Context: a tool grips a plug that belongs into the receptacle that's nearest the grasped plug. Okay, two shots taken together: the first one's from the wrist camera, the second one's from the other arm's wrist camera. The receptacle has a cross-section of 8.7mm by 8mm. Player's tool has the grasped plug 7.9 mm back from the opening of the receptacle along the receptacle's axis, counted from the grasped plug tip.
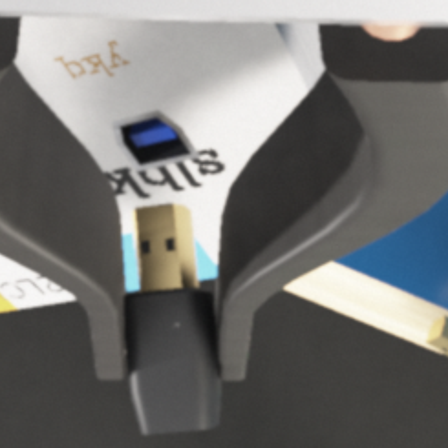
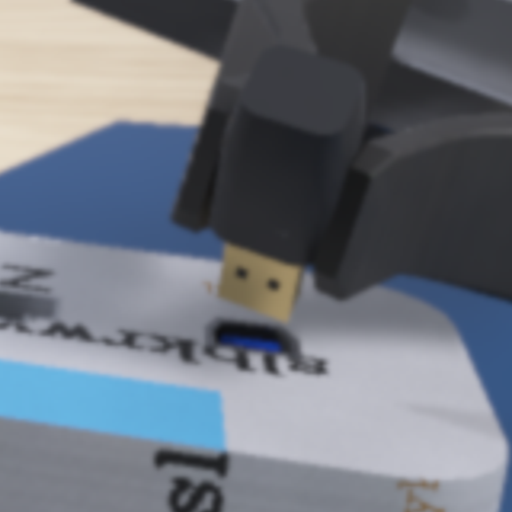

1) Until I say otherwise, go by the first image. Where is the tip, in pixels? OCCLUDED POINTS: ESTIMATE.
(159, 208)
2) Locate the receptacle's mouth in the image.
(152, 140)
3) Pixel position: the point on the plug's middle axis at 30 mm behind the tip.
(179, 416)
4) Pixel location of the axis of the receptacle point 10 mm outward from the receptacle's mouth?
(139, 196)
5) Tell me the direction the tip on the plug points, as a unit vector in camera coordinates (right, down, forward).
[-0.09, -0.99, -0.08]
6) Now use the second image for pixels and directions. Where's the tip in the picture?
(262, 287)
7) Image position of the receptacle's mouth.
(251, 337)
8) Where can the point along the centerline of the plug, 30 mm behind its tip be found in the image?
(299, 101)
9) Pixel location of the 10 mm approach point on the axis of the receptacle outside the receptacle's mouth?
(263, 255)
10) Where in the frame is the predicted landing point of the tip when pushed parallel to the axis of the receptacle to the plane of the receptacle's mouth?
(252, 353)
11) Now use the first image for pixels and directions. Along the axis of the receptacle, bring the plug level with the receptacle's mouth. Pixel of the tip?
(168, 165)
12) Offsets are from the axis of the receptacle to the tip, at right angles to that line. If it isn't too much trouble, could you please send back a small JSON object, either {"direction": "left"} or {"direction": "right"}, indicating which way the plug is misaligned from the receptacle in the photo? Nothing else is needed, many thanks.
{"direction": "right"}
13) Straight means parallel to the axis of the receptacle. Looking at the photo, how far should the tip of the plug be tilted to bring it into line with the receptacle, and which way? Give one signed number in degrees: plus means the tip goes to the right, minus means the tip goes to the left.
18°
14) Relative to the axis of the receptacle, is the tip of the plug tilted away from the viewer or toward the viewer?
toward
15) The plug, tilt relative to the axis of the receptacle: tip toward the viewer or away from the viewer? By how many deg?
toward, 27°
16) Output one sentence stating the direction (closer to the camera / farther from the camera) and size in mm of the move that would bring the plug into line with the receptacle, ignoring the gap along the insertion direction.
Move it 4.3 mm closer to the camera.
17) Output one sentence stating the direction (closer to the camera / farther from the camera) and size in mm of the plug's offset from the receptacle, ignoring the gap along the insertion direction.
The plug is 4.3 mm farther from the camera.
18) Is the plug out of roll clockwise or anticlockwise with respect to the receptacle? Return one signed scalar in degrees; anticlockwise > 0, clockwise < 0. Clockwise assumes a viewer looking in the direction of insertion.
-18
